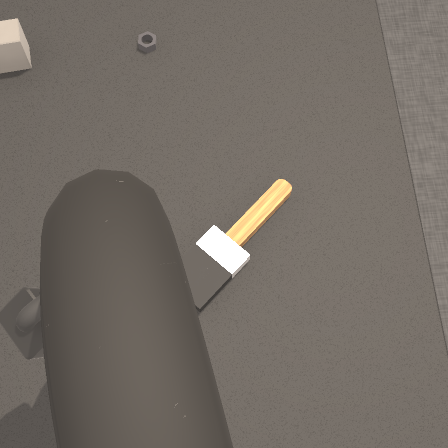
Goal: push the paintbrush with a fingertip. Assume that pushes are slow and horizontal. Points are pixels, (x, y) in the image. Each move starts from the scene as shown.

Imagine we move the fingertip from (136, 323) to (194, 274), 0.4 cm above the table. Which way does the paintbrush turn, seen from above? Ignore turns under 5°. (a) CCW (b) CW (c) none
c

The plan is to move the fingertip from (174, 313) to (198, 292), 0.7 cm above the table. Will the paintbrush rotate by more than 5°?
No

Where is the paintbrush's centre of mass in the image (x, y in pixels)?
(226, 247)

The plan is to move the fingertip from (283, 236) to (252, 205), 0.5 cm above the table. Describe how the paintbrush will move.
It slides, and turns counterclockwise by about 20° (seen from above).

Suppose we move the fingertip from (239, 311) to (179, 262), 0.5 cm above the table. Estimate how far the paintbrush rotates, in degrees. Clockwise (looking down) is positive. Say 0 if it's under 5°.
35

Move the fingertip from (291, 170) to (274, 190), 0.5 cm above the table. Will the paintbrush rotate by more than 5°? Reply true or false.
false
